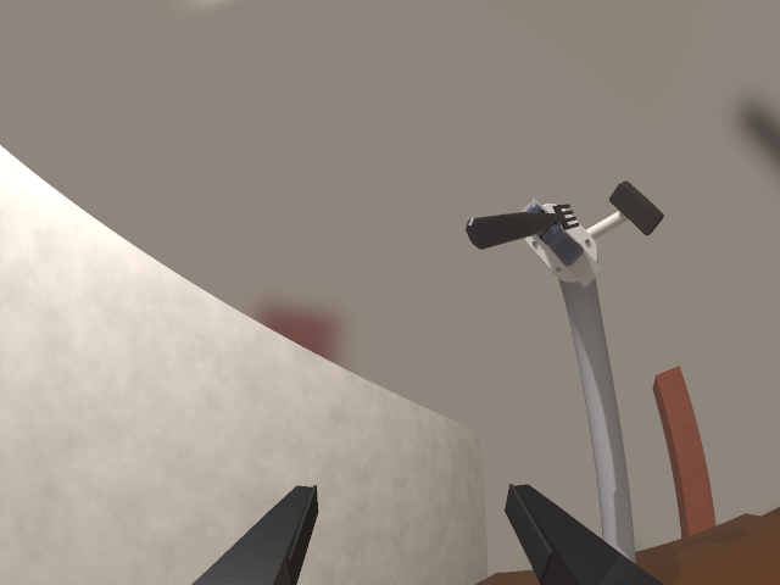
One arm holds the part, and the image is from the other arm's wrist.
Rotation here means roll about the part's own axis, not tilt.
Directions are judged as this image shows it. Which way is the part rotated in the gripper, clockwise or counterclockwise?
Clockwise
